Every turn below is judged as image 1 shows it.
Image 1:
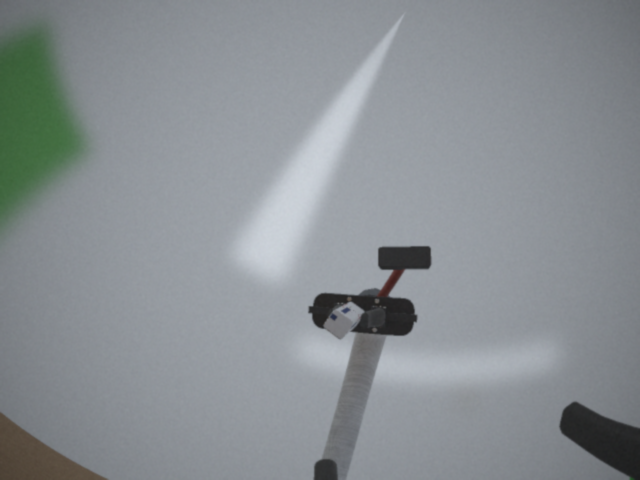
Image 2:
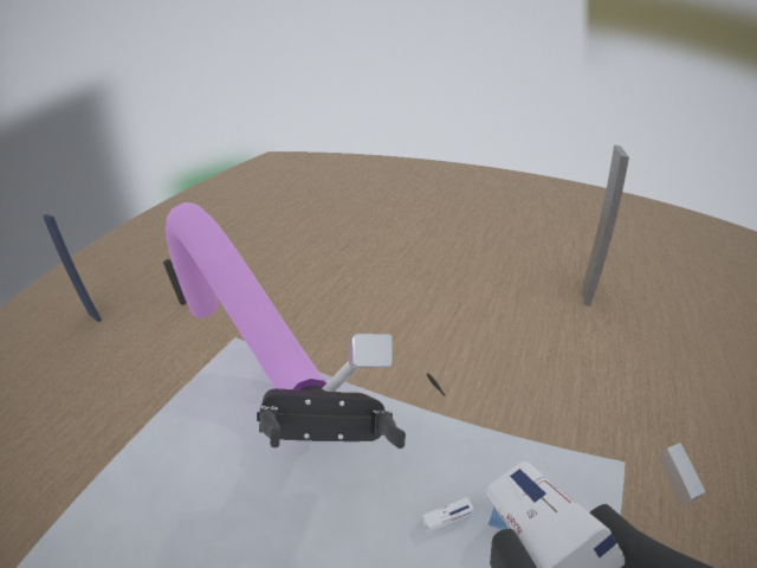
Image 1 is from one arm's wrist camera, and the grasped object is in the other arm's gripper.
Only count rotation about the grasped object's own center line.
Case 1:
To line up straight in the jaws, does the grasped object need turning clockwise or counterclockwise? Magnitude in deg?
31 deg counterclockwise
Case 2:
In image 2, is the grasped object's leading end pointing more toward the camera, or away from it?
away
